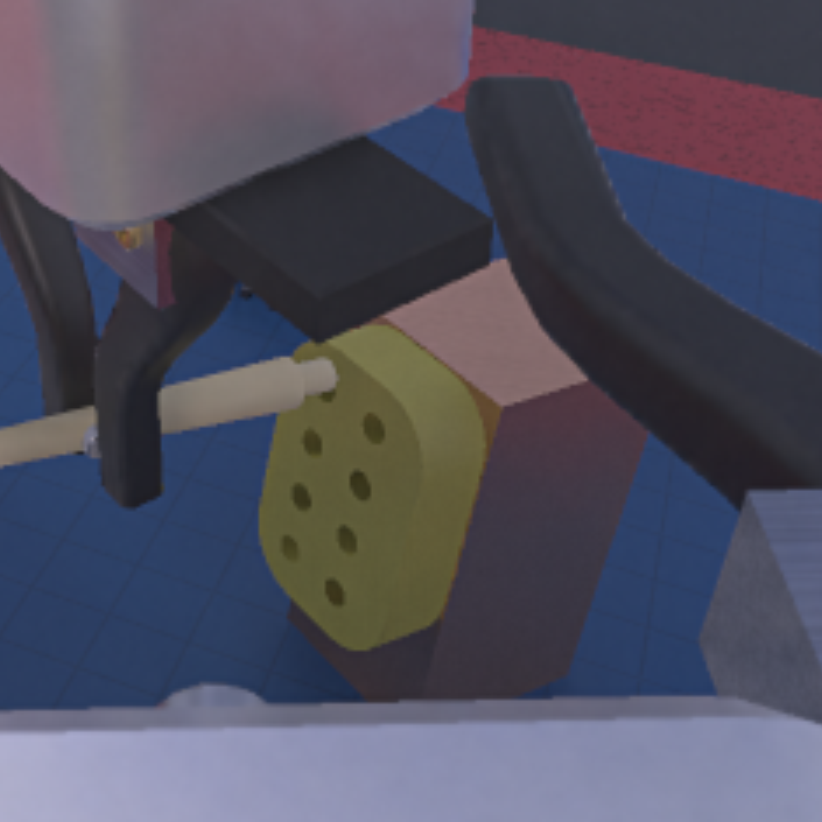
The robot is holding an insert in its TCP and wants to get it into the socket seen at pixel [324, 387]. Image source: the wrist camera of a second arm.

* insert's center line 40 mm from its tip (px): [79, 430]
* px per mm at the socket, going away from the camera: 3.8
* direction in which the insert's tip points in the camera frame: [0.88, -0.15, 0.44]
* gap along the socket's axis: 0.0169 m
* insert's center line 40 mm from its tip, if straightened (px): [88, 440]
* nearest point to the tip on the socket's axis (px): [239, 411]
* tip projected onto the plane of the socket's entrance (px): [416, 349]

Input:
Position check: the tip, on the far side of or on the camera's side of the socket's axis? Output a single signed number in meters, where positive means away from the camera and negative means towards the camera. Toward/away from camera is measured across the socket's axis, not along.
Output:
-0.0242

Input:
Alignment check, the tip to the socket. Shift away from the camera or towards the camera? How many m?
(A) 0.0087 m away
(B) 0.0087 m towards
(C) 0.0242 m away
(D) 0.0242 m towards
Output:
C

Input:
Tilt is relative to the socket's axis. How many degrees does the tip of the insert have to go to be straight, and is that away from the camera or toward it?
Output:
2.7°, away from the camera

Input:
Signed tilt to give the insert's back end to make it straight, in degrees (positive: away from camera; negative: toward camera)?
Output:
-2.7°
